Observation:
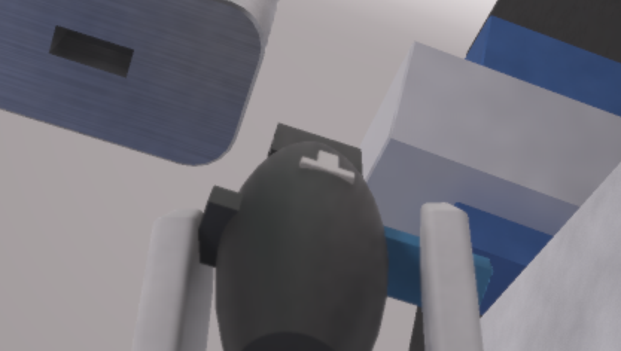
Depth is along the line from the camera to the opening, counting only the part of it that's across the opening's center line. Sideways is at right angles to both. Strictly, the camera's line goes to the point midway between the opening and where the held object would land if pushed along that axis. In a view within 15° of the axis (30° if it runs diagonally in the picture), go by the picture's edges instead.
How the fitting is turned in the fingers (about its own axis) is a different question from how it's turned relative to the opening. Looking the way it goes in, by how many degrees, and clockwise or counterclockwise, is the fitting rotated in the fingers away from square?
It's rotated 20° clockwise away from square.
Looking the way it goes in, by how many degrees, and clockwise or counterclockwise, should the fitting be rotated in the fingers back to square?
It should be rotated 20° counterclockwise back to square.
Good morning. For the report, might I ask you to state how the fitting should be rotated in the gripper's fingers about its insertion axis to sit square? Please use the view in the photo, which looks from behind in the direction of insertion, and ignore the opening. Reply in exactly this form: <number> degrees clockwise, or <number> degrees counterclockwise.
20 degrees counterclockwise
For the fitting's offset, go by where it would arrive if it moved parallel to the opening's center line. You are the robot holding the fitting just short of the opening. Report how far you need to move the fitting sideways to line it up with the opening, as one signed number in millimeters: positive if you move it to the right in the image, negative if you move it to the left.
-29 mm
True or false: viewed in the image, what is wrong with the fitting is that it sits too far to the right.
True
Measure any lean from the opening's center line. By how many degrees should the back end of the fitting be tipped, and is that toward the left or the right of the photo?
3°, toward the right.
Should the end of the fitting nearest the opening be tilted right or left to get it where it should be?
left
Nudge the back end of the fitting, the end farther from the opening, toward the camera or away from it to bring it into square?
Away from it
